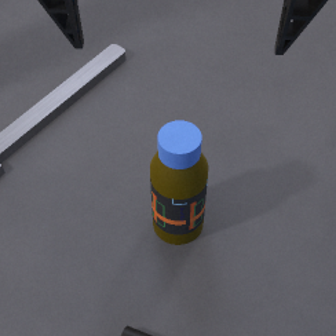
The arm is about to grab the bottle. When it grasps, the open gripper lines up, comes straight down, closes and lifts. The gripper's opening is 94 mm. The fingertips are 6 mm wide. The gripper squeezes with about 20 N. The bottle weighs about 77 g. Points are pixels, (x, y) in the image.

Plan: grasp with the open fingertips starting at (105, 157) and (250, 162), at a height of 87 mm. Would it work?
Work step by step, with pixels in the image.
Way in: clear.
The fingers overlap it by 13 mm from their tips.
Width at the pads: 26 mm
Once gripped, the pads press on it about 10° from head-on.
Weight: about 77 g
Center of mass: (178, 189), 8 mm horizontally from the middle of where it's gripped
The pads can hold that.
Answer: Yes
